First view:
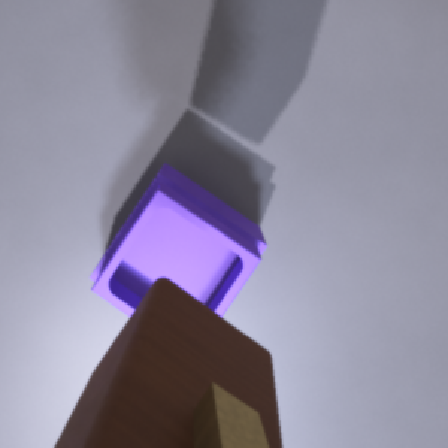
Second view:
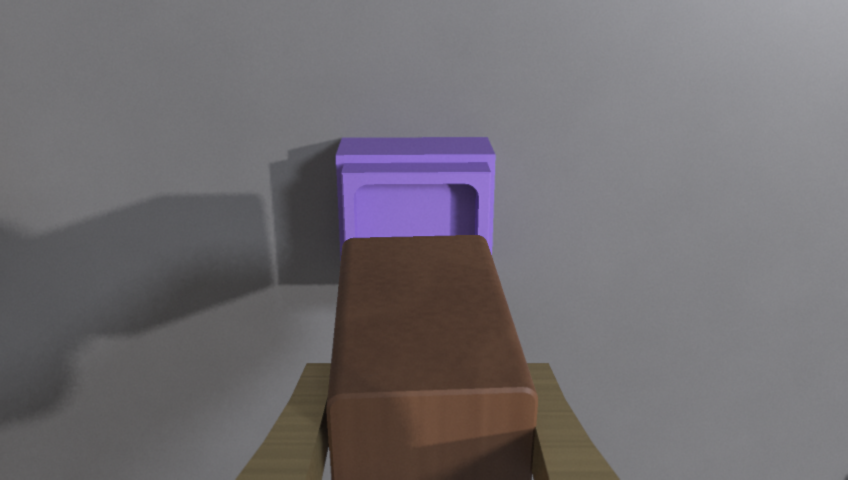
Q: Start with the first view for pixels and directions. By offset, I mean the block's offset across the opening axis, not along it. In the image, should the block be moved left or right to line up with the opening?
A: Left
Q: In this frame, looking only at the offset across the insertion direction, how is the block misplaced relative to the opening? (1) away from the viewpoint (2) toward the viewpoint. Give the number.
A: 1
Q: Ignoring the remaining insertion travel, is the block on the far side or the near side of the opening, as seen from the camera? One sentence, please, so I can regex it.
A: It is on the far side.
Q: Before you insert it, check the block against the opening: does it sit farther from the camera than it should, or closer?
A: Farther
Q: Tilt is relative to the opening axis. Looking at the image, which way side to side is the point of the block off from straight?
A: Right
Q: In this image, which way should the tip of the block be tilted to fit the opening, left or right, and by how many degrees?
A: Left, 4 degrees
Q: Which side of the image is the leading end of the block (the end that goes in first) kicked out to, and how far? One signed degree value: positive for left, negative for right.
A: -4°
